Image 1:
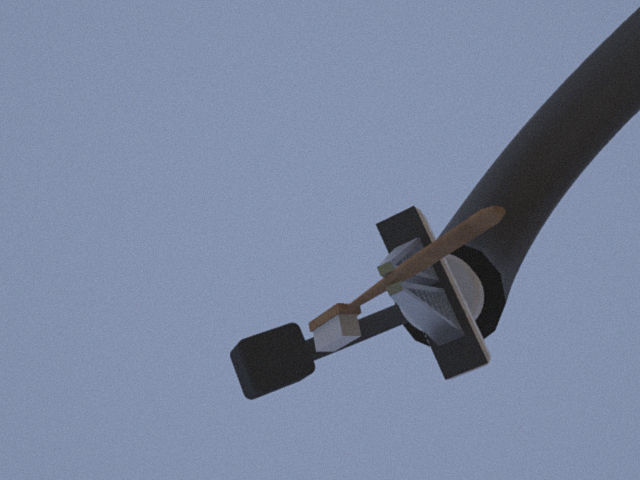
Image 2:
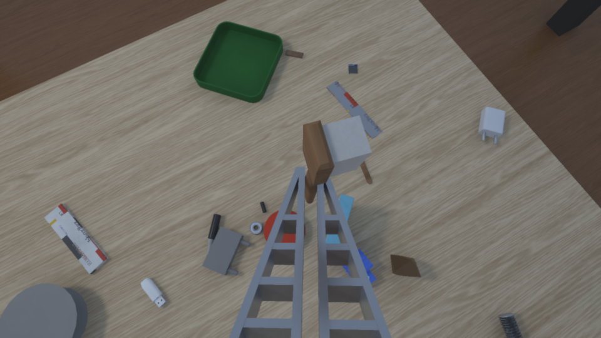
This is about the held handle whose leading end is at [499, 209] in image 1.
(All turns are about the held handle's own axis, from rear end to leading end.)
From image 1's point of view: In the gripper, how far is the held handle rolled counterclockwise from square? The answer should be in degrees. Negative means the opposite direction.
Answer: -16
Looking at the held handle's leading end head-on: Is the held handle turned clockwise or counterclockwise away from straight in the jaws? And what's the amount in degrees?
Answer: clockwise, 16 degrees
